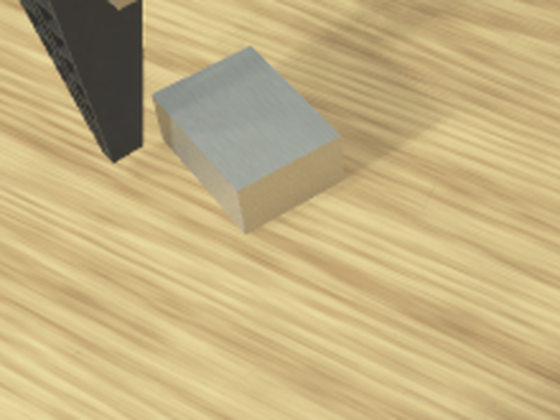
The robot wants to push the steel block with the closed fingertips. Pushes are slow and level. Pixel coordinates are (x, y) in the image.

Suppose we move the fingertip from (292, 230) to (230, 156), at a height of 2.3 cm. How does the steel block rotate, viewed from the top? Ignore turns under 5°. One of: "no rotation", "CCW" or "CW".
CW
